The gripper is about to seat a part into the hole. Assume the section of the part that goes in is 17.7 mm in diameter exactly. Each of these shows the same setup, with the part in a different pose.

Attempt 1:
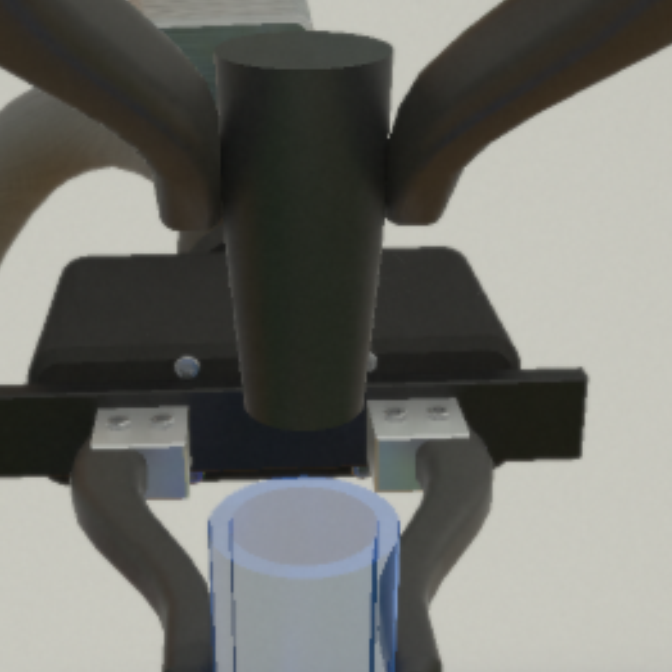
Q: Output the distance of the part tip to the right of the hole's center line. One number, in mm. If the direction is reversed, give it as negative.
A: 0.0
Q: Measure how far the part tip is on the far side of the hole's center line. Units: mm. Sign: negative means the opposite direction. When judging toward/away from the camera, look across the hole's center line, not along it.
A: 0.0
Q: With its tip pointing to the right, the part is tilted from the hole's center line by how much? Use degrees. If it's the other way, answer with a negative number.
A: 0.0
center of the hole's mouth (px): [303, 524]
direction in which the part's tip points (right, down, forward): [0.01, 0.88, 0.47]

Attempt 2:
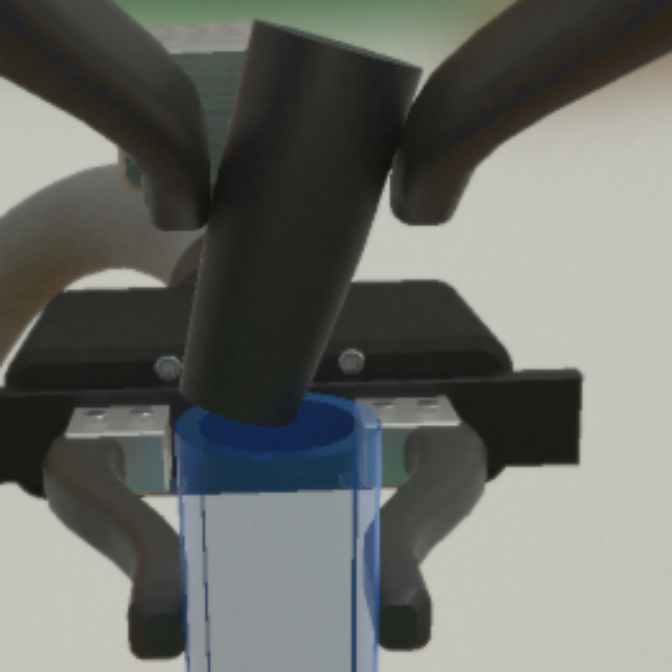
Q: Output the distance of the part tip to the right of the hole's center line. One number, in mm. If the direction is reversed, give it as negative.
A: -4.6
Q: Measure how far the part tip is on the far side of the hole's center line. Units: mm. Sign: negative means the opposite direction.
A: -0.5
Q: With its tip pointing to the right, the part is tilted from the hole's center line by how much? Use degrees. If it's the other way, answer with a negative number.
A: -16.5
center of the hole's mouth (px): [278, 423]
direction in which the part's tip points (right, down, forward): [-0.27, 0.91, 0.31]
